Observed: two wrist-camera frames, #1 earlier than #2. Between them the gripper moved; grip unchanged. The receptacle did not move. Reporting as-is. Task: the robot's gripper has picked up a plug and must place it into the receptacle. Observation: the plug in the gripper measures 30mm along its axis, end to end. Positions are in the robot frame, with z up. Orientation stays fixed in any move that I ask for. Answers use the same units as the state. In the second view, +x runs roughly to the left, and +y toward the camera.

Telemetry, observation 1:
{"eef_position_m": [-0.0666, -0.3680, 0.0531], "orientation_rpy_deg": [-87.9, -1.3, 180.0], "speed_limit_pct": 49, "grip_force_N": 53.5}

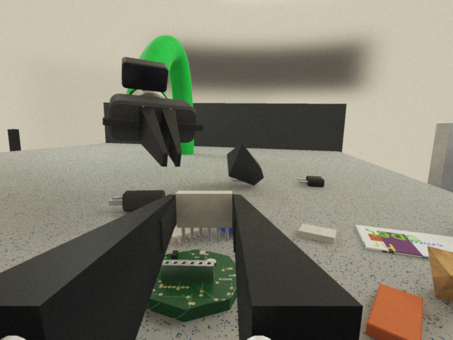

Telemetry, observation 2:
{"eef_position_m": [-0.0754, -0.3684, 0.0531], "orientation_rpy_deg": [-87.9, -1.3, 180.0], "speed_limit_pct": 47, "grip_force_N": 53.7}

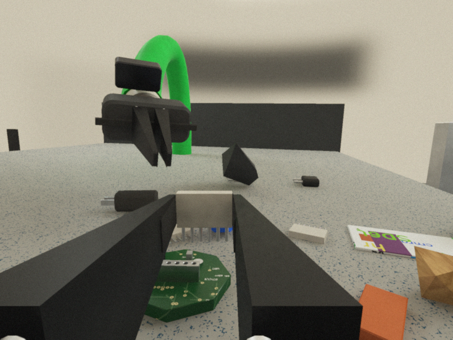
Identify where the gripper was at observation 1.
[-0.0666, -0.3680, 0.0531]
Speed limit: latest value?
47%
